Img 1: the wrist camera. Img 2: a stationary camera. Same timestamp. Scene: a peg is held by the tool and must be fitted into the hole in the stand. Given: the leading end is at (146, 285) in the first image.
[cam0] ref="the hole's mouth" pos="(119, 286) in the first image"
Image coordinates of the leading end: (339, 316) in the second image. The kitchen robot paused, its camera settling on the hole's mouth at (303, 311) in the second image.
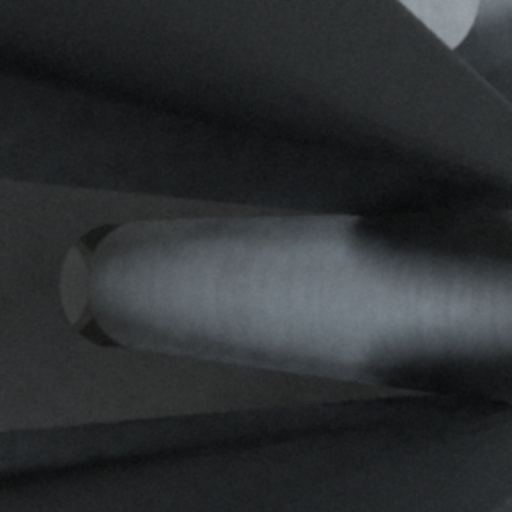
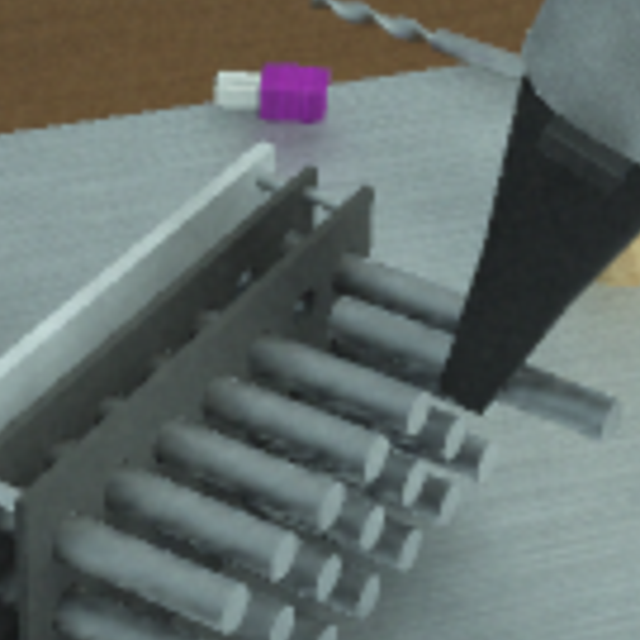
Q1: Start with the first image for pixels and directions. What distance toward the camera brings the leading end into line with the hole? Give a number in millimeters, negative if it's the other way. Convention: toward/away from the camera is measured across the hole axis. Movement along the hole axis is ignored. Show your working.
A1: The first image: leading end at (146, 285), hole at (119, 286)
The second image: leading end at (339, 316), hole at (303, 311)
Let g be the gap along the axis, d the offset away from the first image's camera, and s the offset downward in the first image
s ≈ -0.2 mm
In the first image it looks 2.3 mm out along the axis: 0.43 g + 0.9 d = 2.3
In the second image it looks 9.2 mm out along the axis: 0.92 g + 0.24 d - 0.32 s = 9.2
Solving: g = 10.6 mm, d = -2.5 mm
Final answer: -2.5
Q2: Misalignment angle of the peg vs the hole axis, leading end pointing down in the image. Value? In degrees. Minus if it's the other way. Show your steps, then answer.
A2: Leading end at (146, 285)
30 mm back along its center line: (340, 297)
If it were straight, that would be at (339, 290)
The difference has a component of 7.0 px down in the image
At about 14.23 px/mm, that's 7.0 / 14.23 = 0.5 mm
Its rear end leans asin(0.5 / 30) = 1° that way, so its leading end points up in the image
Final answer: -1
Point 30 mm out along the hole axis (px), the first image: (287, 290)
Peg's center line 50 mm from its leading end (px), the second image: (511, 382)
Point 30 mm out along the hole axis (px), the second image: (404, 349)
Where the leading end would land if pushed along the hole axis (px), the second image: (304, 303)
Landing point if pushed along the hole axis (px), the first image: (95, 284)
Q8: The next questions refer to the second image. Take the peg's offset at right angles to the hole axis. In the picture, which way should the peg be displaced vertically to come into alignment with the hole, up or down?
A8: Down
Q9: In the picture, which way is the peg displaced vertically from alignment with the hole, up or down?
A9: Up
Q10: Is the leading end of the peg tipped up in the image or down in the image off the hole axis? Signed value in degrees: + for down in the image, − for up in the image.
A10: -1
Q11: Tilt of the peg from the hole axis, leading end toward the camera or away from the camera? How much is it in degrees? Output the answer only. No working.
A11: Away, 1°
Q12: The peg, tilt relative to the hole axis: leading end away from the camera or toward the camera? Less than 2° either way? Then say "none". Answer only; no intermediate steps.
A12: none
